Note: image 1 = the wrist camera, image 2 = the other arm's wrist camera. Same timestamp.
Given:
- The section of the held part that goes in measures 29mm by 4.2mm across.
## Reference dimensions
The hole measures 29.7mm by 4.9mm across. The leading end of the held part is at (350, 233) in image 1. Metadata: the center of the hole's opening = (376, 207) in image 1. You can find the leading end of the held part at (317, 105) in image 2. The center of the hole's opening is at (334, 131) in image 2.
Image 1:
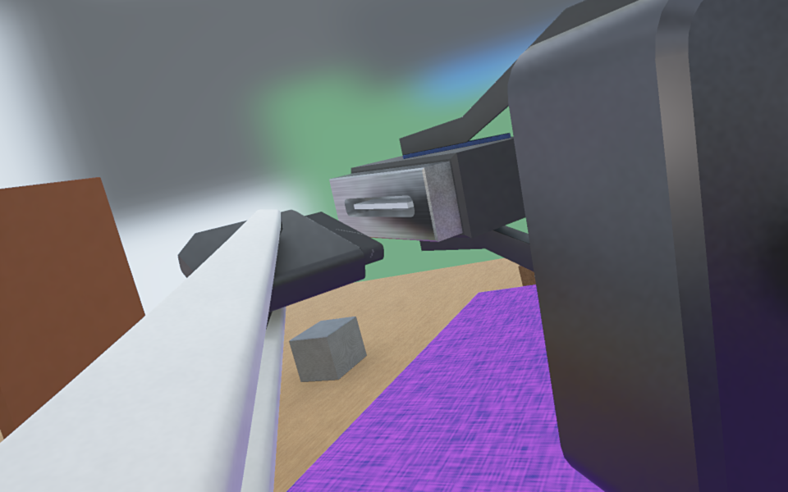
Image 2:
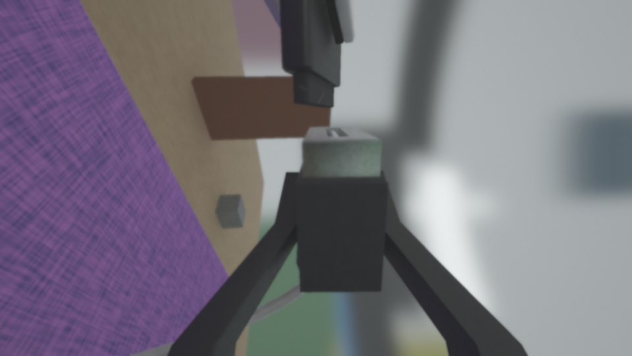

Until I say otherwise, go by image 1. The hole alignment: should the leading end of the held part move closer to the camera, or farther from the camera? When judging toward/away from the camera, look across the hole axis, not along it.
closer
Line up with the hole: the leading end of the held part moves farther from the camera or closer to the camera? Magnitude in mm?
closer, 3.7 mm
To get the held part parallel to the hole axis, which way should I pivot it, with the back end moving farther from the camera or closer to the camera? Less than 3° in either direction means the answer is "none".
none
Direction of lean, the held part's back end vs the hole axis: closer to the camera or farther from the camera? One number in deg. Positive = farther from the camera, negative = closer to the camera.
1
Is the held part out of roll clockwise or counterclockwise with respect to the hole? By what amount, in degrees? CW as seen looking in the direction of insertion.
clockwise, 16°
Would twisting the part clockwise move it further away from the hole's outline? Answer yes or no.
Yes
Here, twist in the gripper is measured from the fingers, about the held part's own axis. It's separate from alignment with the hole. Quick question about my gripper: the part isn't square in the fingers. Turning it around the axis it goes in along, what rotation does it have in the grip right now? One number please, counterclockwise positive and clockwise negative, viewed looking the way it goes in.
3°
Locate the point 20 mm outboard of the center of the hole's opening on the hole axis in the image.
(304, 228)
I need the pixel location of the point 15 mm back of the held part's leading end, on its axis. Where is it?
(294, 249)
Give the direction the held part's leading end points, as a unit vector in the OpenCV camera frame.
[0.81, -0.26, 0.53]
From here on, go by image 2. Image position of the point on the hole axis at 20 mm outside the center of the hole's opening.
(335, 53)
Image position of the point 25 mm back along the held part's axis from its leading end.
(317, 6)
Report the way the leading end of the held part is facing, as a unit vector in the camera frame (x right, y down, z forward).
[0.00, 0.97, 0.25]
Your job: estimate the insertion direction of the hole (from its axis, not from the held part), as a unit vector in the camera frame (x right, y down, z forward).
[0.02, 0.96, 0.27]
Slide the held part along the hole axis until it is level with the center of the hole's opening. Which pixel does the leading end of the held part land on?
(317, 130)
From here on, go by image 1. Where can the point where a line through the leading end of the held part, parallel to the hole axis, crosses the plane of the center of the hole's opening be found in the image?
(373, 226)
